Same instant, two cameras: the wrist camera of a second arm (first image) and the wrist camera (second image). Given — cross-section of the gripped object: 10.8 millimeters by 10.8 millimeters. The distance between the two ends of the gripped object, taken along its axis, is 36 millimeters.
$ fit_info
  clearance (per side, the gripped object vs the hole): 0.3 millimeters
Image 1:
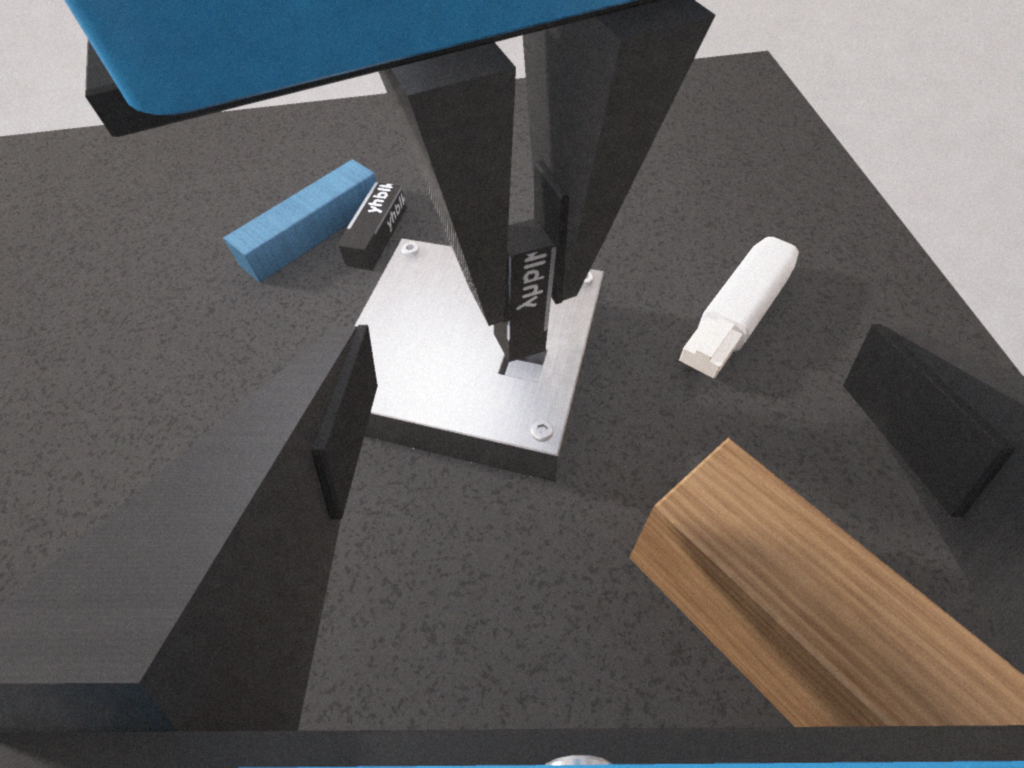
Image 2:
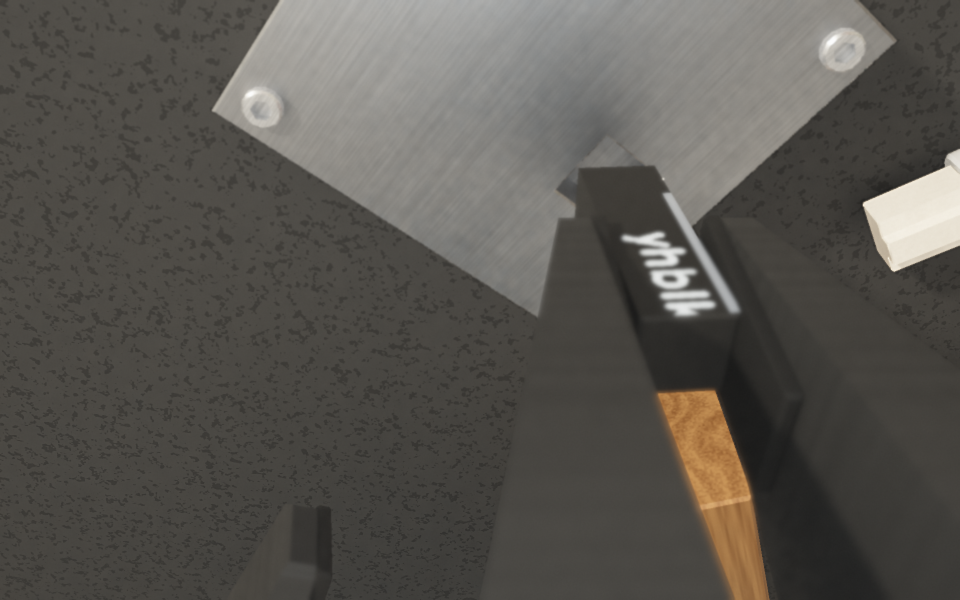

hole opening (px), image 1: (523, 361)
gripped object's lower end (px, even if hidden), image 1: (519, 343)
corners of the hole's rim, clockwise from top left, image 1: (509, 342), (547, 349), (538, 381), (498, 373)
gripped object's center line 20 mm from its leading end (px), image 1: (521, 289)
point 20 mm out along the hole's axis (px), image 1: (522, 314)
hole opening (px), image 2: (608, 184)
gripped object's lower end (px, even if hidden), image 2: (612, 199)
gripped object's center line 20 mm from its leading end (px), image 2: (646, 275)
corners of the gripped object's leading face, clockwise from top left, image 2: (580, 169), (650, 167), (642, 228), (575, 230)
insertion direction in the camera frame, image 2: [-0.01, -0.60, 0.80]
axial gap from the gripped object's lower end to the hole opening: 6.8 mm
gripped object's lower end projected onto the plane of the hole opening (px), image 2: (605, 177)
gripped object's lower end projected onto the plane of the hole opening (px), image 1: (519, 358)

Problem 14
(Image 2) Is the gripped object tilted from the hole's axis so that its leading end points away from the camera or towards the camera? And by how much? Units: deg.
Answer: 0.5° away

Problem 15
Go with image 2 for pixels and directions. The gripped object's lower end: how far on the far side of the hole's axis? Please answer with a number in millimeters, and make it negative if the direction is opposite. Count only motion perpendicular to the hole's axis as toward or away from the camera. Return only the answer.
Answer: -1.4

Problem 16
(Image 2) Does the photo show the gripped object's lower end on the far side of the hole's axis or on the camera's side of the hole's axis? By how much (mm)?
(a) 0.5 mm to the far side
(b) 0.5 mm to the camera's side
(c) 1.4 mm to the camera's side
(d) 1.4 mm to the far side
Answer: c

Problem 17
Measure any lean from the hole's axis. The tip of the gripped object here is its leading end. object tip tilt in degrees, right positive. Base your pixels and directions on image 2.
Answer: -4.4

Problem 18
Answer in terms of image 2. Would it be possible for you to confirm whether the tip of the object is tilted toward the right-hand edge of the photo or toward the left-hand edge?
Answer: It is tilted toward the left-hand edge.

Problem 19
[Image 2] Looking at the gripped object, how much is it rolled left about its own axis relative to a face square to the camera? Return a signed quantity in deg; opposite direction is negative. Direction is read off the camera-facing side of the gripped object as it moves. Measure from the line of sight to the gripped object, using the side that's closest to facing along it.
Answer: -26.8

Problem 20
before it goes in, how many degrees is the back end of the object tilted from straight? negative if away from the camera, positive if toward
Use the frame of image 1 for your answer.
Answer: -3.3°

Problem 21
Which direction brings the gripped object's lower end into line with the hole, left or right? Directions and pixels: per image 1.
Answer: right
